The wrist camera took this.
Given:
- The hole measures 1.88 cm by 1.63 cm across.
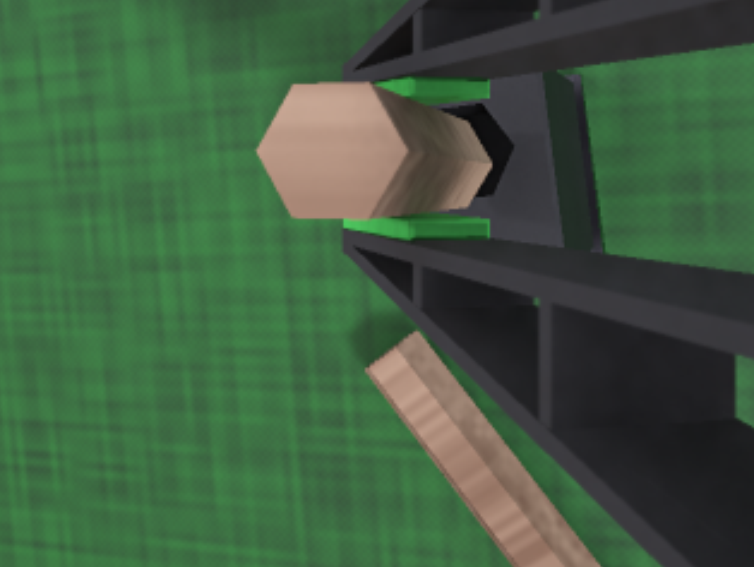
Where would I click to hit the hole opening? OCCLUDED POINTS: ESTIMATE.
x=460, y=152
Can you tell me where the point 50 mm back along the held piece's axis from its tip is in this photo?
x=375, y=156
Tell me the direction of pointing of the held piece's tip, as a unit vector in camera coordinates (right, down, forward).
[0.36, 0.02, 0.93]
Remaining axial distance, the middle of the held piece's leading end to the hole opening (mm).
Can't tell exactly when looking along the axis: probably 0 to 20 mm. A look from the side would settle it.
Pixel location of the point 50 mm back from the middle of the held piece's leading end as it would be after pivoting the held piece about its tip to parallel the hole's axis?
x=350, y=161
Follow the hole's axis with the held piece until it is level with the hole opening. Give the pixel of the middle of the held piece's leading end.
x=458, y=164
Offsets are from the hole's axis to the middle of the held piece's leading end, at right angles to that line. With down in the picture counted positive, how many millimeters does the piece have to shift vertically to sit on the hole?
-2.2 mm
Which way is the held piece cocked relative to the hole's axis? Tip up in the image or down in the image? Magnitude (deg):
down, 1°
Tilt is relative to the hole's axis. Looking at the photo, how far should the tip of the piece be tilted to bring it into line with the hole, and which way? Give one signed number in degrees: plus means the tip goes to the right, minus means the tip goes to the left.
4°
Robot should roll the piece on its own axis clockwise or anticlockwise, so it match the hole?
anticlockwise
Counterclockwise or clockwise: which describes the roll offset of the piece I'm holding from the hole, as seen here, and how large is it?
Clockwise, 7°.
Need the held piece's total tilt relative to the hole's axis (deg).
4°
